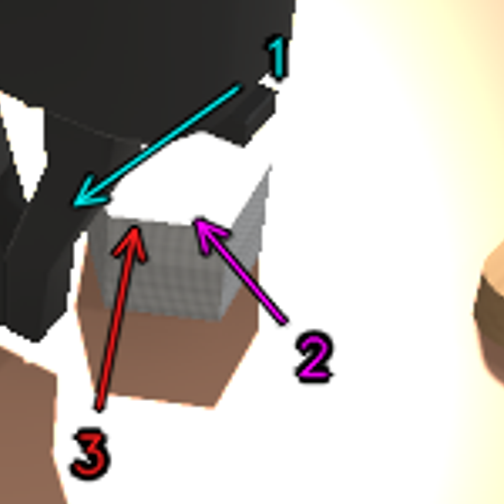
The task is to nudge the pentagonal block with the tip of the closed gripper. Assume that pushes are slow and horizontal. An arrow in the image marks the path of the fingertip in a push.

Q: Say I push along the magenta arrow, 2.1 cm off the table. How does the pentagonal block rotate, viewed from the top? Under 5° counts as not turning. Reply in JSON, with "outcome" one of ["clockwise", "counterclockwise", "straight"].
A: {"outcome": "straight"}
